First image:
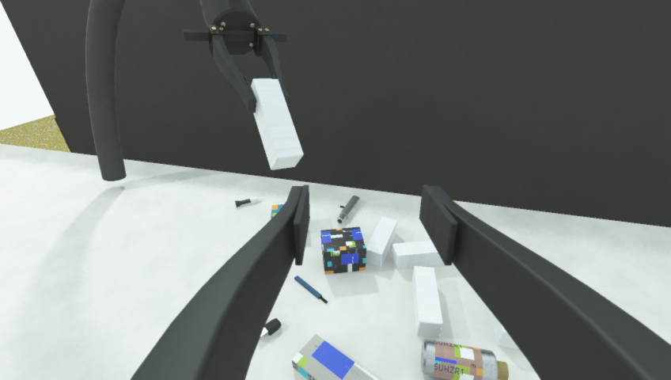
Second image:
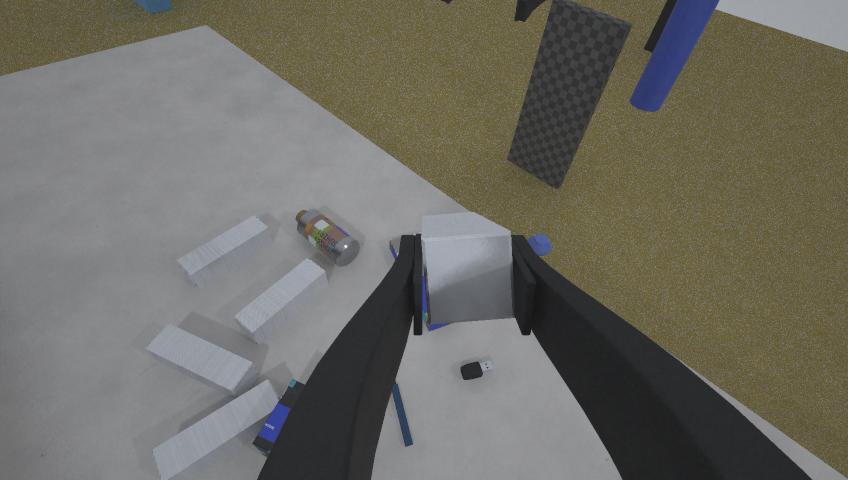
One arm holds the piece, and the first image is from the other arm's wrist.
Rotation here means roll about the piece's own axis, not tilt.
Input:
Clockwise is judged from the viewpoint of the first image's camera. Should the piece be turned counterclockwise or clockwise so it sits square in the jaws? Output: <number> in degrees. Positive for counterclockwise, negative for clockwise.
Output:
5
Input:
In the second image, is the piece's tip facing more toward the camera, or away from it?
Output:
Away
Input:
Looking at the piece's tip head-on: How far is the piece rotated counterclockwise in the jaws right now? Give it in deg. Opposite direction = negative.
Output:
-5
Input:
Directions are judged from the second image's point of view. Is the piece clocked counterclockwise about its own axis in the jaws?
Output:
Yes
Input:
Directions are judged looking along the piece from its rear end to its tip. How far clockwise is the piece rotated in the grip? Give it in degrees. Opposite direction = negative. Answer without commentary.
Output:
-5
